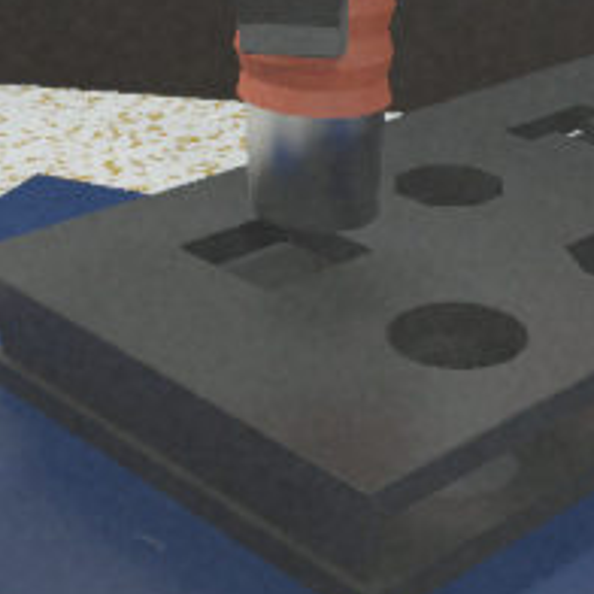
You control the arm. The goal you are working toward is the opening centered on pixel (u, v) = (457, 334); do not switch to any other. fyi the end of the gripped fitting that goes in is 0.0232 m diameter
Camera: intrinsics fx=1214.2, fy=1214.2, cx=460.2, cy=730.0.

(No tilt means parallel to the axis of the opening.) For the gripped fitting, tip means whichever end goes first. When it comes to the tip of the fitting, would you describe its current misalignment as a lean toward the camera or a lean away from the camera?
Toward
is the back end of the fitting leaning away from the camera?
yes
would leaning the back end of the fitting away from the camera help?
no
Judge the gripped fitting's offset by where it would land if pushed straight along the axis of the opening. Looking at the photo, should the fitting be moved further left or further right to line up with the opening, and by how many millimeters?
Further right, 23.8 mm
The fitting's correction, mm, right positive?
23.8 mm
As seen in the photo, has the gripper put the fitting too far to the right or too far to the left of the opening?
It has put it too far to the left.
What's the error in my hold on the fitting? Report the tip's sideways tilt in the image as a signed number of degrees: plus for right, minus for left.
-2.4°
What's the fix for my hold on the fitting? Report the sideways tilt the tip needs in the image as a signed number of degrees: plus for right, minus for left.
2.4°
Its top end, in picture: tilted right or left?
right
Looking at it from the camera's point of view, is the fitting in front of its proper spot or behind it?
behind
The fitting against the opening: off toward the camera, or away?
away
